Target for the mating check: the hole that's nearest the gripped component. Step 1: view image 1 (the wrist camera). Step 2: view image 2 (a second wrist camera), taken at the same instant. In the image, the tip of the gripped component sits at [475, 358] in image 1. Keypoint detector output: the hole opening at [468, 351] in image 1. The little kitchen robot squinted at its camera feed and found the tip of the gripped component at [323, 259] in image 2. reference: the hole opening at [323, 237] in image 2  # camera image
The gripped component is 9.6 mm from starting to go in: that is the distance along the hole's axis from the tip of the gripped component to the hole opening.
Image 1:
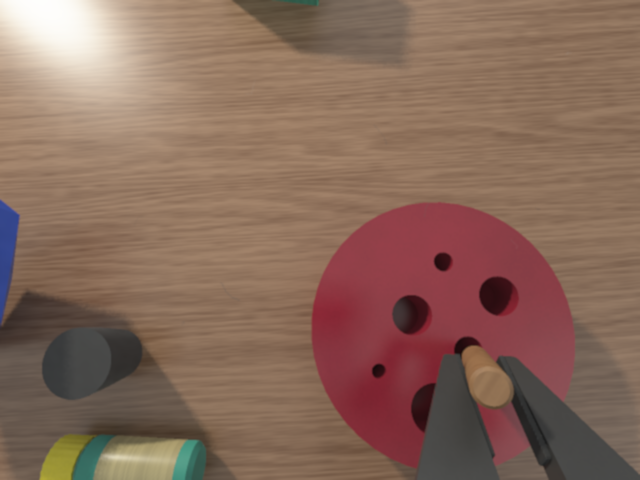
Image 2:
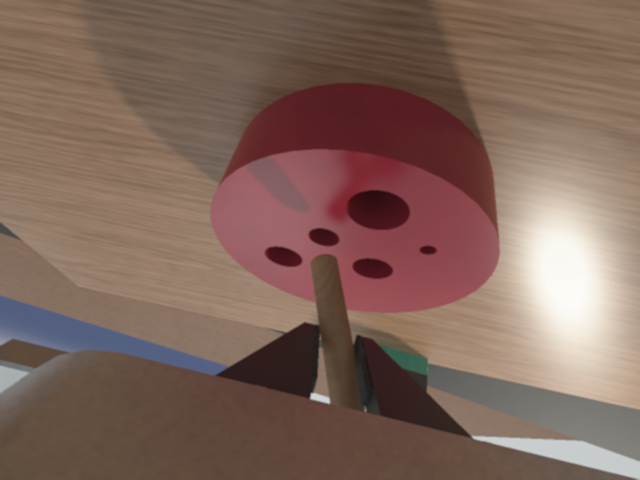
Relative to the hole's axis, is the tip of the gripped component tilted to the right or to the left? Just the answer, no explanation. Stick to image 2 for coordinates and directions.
Left

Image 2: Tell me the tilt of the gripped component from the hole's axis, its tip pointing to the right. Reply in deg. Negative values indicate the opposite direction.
-19.5

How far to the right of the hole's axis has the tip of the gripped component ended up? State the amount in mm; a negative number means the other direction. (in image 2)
1.6

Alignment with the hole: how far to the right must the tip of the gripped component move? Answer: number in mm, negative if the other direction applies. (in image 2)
-1.6

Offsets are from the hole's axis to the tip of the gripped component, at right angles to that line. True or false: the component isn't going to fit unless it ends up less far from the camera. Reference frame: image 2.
False

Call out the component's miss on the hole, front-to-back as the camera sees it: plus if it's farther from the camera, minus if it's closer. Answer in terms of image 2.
-1.6 mm

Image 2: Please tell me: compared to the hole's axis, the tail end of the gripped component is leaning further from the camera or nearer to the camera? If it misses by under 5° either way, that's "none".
none
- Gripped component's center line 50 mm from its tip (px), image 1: [490, 386]
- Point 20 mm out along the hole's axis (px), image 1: [492, 358]
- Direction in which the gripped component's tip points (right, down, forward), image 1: [0.34, 0.18, 0.92]
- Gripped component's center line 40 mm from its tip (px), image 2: [343, 384]
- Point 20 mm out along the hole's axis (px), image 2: [312, 287]
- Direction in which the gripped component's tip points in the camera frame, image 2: [-0.14, -0.85, 0.50]
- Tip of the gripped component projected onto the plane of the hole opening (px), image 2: [328, 236]
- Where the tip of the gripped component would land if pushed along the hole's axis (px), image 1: [464, 355]

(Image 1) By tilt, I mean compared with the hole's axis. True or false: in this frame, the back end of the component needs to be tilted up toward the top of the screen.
True

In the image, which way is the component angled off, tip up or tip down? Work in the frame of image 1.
Tip up
